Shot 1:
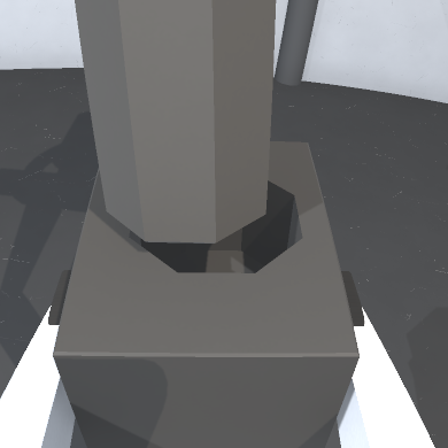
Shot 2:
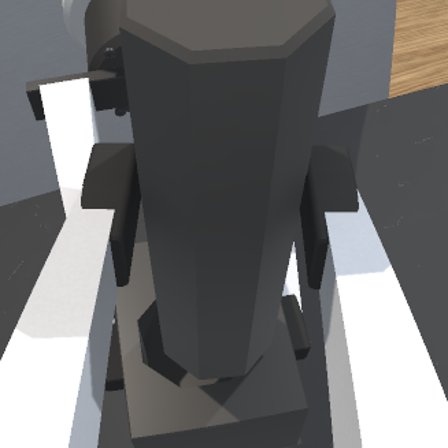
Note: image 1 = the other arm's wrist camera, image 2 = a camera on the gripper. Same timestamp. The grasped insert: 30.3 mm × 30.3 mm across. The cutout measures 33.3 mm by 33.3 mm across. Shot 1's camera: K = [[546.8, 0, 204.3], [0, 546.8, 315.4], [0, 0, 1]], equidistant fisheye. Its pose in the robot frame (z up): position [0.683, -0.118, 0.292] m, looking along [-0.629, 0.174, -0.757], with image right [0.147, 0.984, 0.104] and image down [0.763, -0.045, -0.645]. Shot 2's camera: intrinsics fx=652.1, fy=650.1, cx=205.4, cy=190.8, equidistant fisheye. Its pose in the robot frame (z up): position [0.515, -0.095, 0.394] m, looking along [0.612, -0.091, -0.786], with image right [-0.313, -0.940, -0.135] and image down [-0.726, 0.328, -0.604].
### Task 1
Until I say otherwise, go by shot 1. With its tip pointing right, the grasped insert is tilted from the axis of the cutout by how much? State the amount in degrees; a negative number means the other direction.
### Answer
1
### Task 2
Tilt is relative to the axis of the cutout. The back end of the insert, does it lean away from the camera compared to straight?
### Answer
Yes
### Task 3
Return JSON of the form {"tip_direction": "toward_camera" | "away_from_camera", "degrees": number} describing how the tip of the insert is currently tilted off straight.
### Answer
{"tip_direction": "toward_camera", "degrees": 2}
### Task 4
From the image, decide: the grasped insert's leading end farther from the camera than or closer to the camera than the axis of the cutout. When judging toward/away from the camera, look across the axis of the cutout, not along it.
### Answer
Farther
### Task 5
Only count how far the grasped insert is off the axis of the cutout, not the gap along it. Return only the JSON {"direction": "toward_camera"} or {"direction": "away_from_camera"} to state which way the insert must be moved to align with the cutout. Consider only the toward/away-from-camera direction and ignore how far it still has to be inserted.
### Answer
{"direction": "toward_camera"}
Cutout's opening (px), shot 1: (215, 214)
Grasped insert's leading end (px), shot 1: (188, 198)
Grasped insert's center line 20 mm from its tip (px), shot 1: (183, 107)
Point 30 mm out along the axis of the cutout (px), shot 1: (217, 75)
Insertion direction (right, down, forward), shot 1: [0.00, 0.65, 0.76]
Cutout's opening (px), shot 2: (196, 332)
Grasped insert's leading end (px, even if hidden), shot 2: (215, 330)
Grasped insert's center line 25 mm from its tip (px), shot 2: (216, 289)
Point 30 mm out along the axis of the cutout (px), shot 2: (191, 280)
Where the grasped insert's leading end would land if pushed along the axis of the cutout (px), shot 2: (216, 334)
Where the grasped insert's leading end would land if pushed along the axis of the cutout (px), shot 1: (188, 209)
